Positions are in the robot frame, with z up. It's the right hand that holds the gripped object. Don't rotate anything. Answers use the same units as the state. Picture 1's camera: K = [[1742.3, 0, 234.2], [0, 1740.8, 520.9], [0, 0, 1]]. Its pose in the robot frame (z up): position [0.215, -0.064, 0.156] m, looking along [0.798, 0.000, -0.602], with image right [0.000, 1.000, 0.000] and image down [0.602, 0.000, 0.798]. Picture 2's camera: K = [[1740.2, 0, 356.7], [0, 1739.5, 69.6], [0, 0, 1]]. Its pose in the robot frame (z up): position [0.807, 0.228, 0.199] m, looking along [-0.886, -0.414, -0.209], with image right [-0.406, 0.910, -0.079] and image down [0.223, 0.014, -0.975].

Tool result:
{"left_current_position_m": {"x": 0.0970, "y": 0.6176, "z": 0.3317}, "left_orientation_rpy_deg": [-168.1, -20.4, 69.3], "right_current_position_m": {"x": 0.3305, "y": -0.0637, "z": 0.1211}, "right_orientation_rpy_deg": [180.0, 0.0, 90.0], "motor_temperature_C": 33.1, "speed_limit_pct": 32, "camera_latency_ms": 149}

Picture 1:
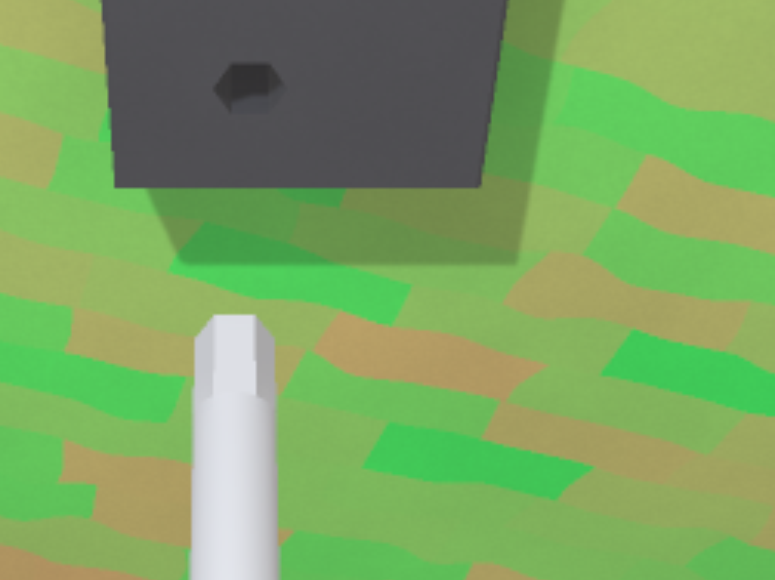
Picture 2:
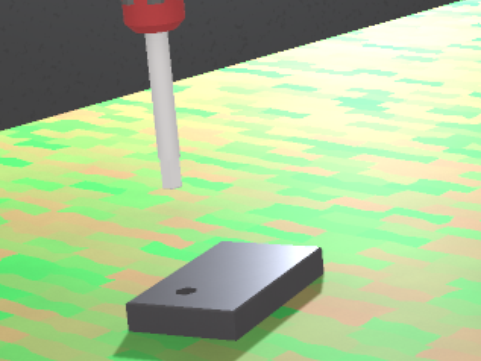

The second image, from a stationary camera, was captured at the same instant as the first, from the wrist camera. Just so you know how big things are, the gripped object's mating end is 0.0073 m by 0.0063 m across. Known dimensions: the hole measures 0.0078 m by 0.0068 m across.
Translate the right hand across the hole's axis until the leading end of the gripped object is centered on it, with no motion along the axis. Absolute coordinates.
{"x": 0.3315, "y": -0.0621, "z": 0.1211}

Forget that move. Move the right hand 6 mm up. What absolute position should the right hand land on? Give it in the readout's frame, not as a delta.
{"x": 0.3305, "y": -0.0637, "z": 0.1271}
